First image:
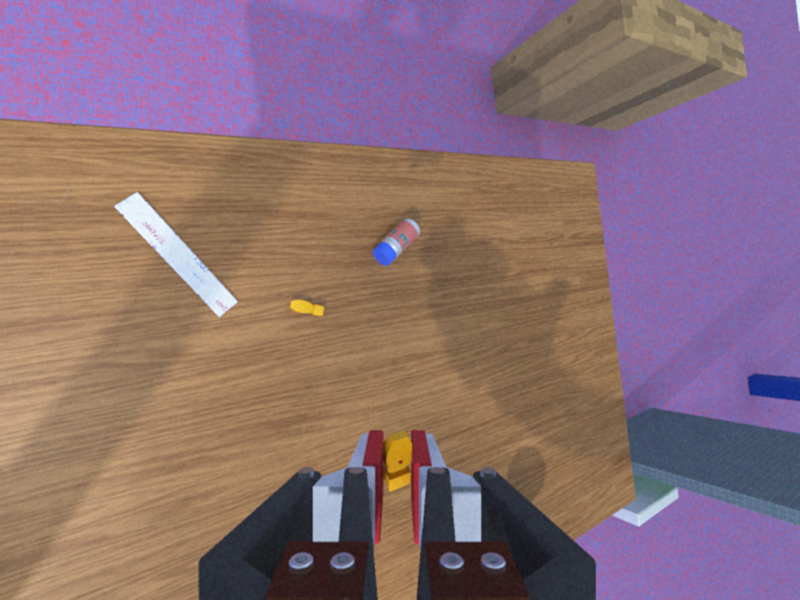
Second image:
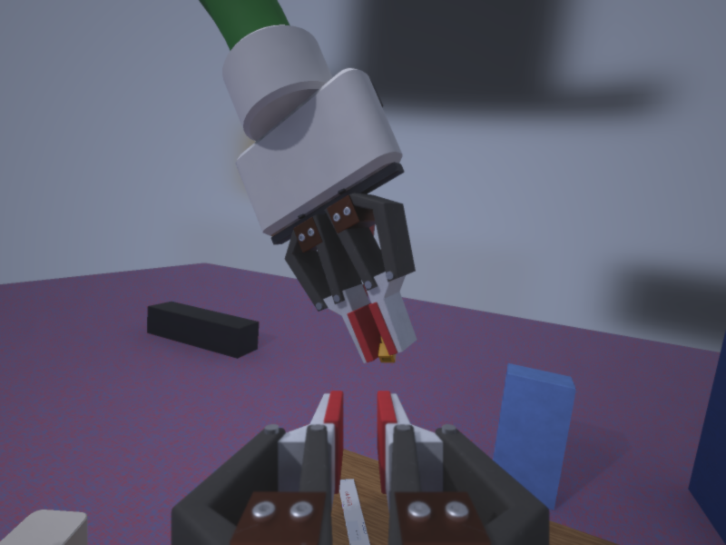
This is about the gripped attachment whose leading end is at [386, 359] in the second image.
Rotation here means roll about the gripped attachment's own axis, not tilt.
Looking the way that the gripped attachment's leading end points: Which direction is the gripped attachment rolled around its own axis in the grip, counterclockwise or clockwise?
Counterclockwise

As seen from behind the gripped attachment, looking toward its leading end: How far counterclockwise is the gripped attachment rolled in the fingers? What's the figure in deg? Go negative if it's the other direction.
23

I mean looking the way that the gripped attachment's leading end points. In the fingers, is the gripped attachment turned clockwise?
No

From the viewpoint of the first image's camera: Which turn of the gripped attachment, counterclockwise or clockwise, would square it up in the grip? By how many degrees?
Clockwise, 23 degrees
